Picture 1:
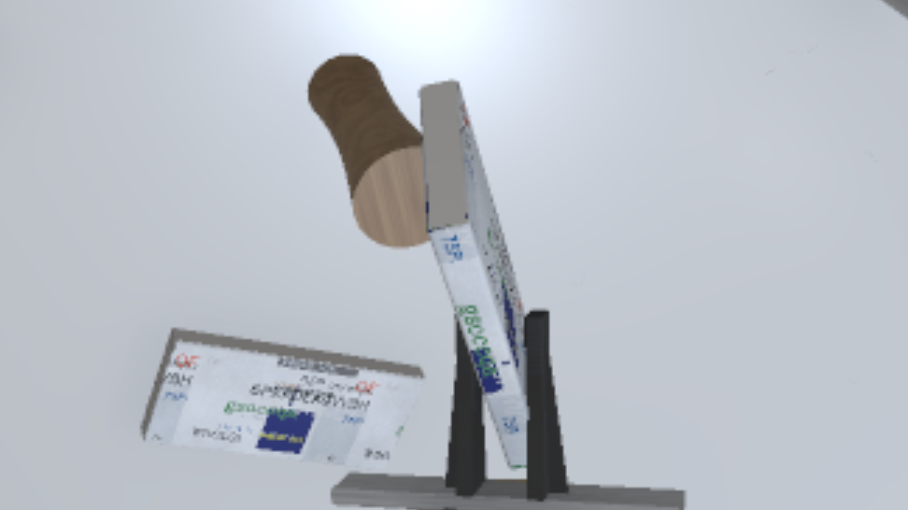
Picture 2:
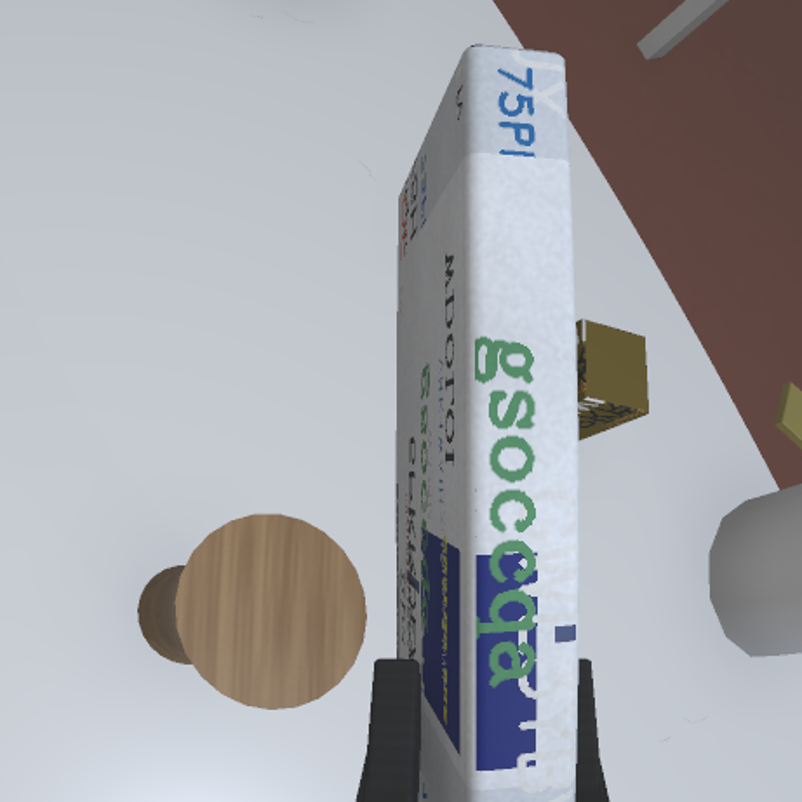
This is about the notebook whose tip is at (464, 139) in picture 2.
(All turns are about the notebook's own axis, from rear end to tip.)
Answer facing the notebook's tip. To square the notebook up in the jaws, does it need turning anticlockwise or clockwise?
clockwise
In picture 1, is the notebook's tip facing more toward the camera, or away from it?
toward
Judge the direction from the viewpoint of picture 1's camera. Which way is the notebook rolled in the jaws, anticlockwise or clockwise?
anticlockwise
